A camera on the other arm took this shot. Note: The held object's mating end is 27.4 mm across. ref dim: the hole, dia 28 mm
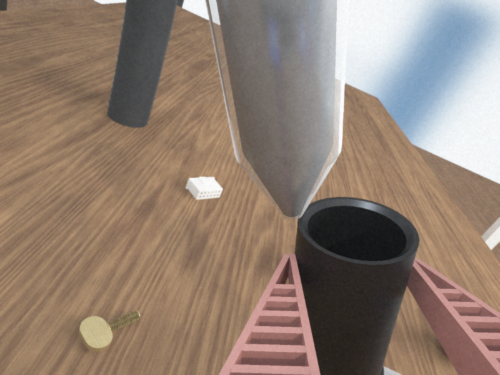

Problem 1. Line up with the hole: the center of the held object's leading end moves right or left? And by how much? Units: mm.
Right, 19 mm
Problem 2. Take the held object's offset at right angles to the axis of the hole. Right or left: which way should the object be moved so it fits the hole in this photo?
right
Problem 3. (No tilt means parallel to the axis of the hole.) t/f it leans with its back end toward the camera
true
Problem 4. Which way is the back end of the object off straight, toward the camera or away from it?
Toward the camera, by 14°.
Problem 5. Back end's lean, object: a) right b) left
b
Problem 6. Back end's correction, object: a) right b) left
a
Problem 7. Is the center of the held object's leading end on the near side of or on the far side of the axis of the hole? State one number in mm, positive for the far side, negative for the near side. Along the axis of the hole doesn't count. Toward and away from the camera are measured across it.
1
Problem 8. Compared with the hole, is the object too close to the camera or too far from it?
Too far
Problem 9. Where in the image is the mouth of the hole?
(356, 226)
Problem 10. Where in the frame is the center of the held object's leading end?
(292, 212)
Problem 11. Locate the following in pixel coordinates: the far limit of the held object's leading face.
(293, 204)
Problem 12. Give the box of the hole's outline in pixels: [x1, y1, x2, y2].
[308, 201, 407, 256]
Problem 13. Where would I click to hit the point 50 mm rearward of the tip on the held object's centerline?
(279, 46)
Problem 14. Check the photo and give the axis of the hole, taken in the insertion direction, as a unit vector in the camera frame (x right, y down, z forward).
[-0.02, 0.88, 0.48]
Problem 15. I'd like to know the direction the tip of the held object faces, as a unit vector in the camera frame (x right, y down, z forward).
[0.13, 0.74, 0.66]
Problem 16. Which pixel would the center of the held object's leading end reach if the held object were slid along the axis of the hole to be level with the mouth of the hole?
(291, 214)
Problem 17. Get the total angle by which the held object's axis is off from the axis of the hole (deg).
15°
